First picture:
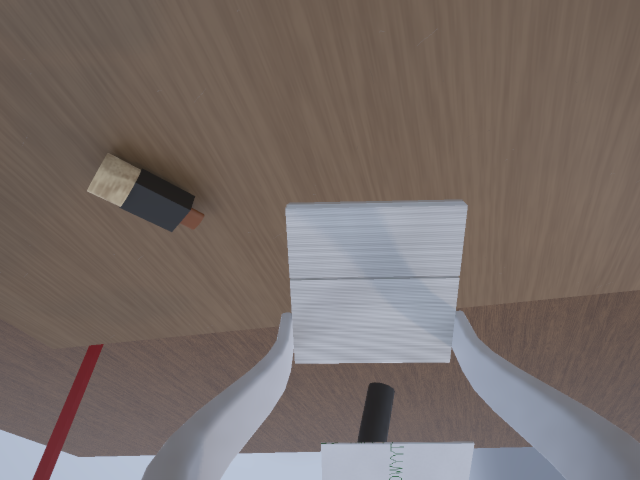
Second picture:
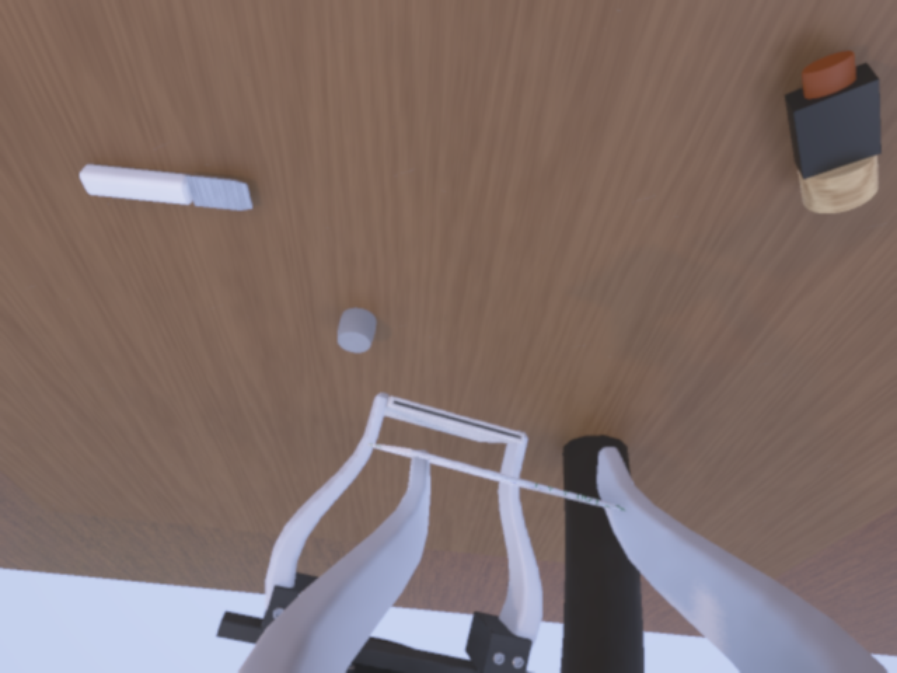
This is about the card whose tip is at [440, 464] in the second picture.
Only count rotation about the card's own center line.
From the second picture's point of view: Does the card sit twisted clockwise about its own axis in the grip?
yes
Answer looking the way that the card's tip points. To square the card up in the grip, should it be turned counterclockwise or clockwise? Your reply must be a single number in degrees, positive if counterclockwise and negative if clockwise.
16
